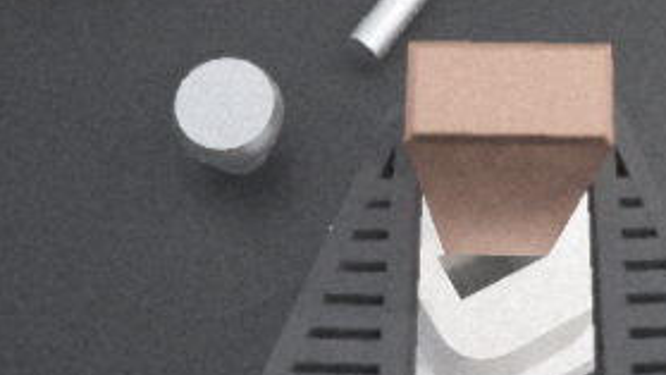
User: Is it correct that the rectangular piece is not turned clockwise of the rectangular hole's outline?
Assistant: No
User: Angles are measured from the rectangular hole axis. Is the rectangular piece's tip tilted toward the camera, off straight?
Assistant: No.
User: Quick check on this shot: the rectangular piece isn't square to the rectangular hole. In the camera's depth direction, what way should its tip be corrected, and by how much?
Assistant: Toward the camera, 12.0°
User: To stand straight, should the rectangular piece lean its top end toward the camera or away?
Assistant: away
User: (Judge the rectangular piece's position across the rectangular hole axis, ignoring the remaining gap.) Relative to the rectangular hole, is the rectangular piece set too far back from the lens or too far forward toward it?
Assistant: Too far forward toward the lens, 1 mm.
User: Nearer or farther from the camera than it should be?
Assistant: nearer
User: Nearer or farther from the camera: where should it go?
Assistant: farther
